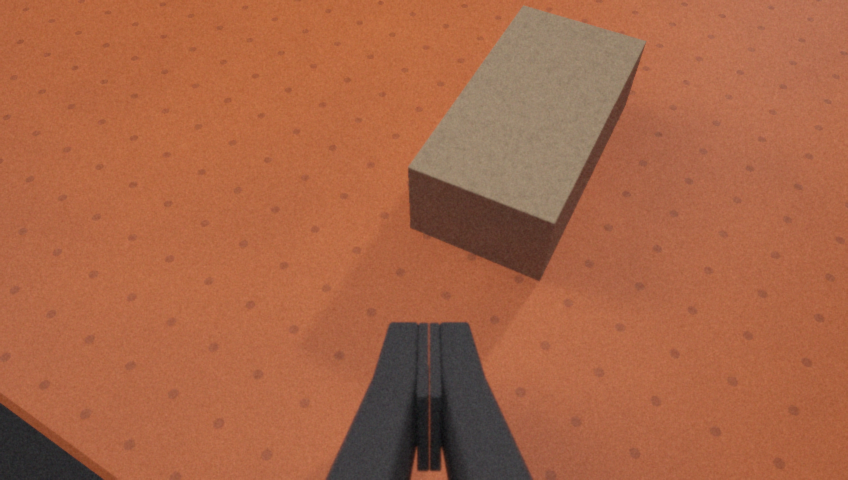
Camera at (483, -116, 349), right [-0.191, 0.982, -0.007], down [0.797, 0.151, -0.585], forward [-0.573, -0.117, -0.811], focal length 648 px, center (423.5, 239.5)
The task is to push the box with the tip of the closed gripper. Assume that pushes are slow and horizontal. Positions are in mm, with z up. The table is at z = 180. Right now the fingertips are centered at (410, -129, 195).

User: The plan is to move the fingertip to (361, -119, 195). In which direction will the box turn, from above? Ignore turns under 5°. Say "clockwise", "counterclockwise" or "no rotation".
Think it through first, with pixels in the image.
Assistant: The push goes from (429, 355) to (494, 214).
In the image, it goes mostly up.
The center of mass is at (530, 132).
The push's line passes through the center of mass.
Pushing up, through the center of mass, slides it with almost no turn.
Answer: no rotation
